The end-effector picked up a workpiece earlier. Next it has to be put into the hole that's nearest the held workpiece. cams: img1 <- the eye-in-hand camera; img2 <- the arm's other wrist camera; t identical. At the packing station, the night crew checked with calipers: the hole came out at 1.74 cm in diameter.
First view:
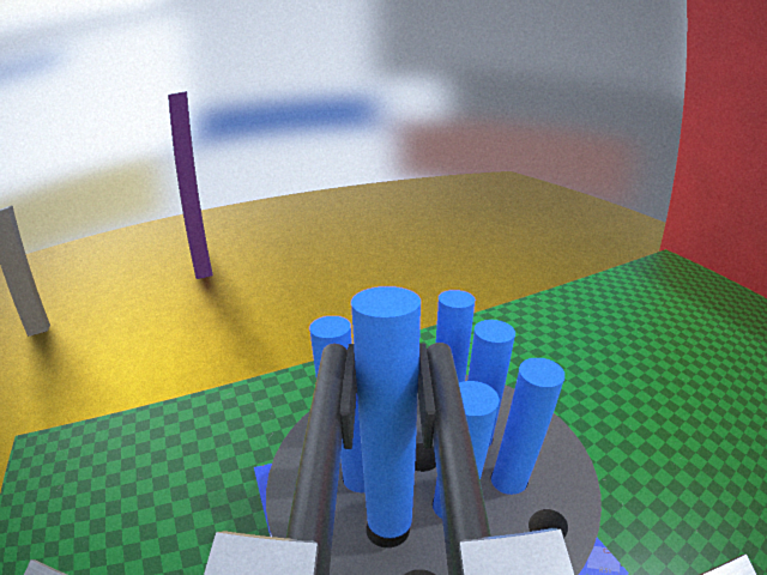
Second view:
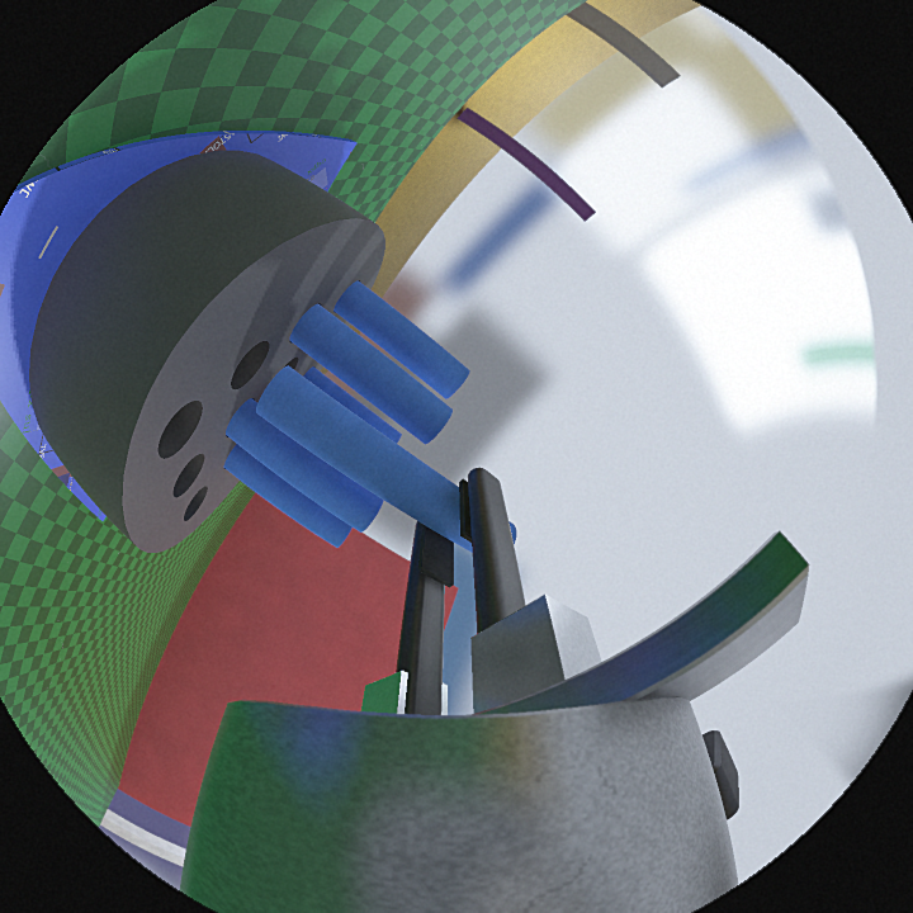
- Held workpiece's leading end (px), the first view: [389, 519]
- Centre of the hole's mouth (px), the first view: [387, 529]
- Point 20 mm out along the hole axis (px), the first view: [387, 503]
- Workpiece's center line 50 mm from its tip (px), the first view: [388, 426]
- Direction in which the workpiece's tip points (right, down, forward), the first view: [0.02, 0.90, 0.43]
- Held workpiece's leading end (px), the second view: [272, 389]
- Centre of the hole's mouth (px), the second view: [250, 365]
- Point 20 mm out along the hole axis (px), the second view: [299, 404]
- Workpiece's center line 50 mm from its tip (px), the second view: [408, 484]
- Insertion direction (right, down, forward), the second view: [-0.75, -0.58, -0.31]
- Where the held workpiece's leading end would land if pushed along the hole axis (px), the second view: [246, 368]
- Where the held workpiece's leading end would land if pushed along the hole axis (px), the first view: [389, 532]
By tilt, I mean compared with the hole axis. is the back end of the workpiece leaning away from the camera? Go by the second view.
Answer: yes
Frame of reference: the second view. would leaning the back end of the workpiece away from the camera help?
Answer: no
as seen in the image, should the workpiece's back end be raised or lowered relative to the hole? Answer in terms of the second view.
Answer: it should be lowered.
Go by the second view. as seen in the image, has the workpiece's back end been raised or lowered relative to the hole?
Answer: it's been raised.
